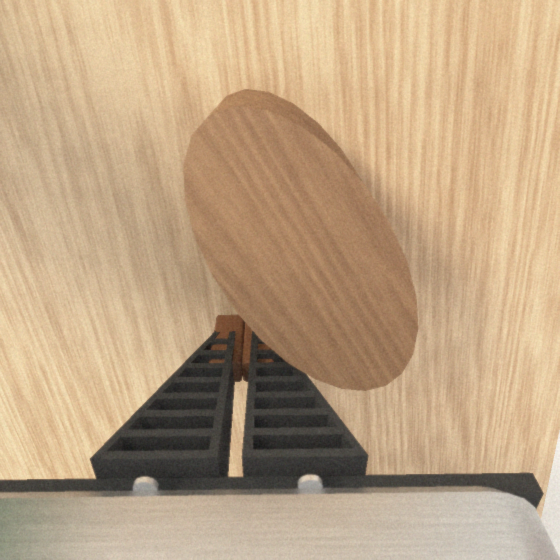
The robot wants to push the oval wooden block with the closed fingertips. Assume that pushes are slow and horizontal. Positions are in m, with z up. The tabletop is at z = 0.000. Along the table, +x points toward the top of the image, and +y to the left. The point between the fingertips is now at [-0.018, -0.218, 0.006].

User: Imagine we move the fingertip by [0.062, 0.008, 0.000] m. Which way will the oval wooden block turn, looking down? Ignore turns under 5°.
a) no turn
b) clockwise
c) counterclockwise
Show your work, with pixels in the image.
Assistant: The push goes from [245, 323] to [209, 138].
In the image, it goes mostly up.
The center of mass is at [304, 236]. Projected to the push's height, it's at [301, 218].
The push's line passes left of the center of mass.
Pushing up, left of the center of mass, turns it clockwise.
Answer: b

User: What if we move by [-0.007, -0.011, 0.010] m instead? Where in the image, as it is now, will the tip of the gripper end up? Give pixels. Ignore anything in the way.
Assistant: [278, 356]

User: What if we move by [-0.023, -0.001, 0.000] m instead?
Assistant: [251, 378]

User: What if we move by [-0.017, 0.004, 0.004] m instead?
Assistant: [235, 372]

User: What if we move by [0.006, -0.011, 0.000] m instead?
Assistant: [278, 309]

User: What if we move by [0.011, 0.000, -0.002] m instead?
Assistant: [244, 292]

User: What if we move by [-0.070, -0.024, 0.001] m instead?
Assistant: [310, 473]
